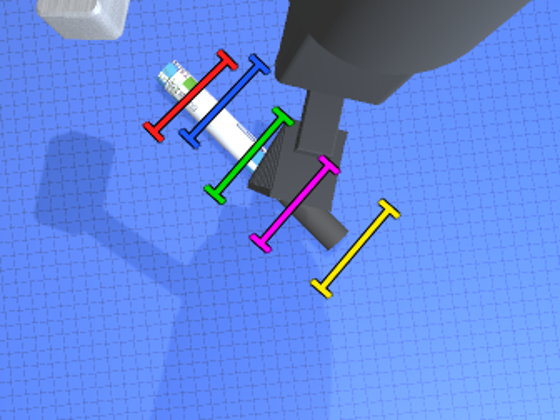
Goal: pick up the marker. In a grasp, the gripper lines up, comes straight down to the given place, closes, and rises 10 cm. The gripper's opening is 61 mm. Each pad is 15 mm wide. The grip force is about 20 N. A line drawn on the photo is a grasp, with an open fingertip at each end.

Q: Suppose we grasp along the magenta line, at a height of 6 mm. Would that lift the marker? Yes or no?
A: Yes
